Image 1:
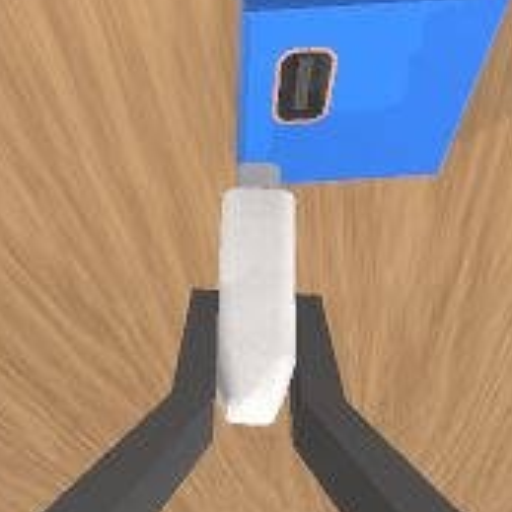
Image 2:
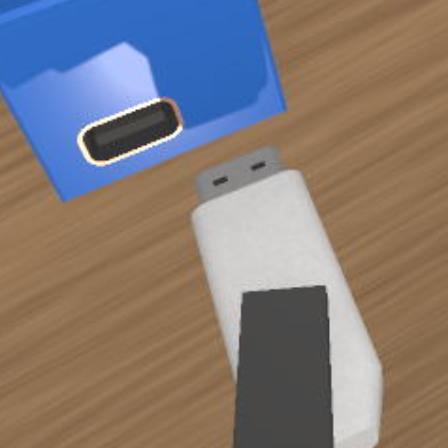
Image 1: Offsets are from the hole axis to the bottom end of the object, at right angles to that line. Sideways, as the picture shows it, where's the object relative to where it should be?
Too far left
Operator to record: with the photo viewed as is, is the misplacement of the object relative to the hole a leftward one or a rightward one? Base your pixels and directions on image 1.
Leftward
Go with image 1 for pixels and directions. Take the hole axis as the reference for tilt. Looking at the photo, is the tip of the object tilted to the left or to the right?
To the right.
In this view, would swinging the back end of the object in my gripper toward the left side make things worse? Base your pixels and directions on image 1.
Yes
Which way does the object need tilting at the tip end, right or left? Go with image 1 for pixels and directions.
Left
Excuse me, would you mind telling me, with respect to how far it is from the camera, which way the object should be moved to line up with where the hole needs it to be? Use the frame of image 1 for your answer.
Nearer the camera
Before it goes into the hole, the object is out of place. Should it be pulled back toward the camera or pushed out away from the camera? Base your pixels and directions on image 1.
Pulled back
